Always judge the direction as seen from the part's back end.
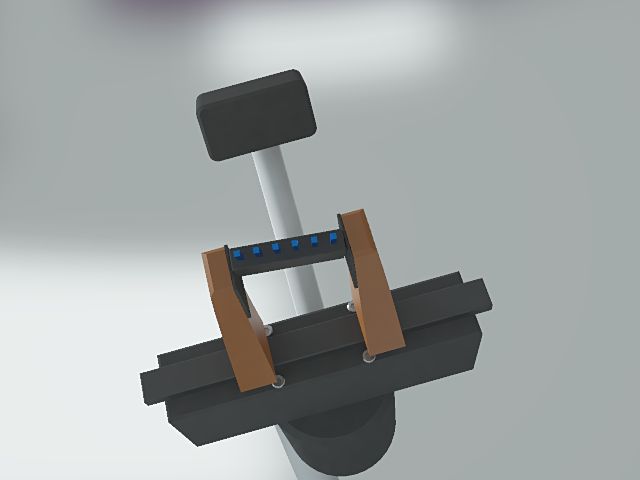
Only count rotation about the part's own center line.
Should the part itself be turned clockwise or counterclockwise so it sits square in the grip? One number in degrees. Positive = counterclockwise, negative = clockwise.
-5
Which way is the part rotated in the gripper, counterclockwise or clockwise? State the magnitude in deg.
counterclockwise, 5°
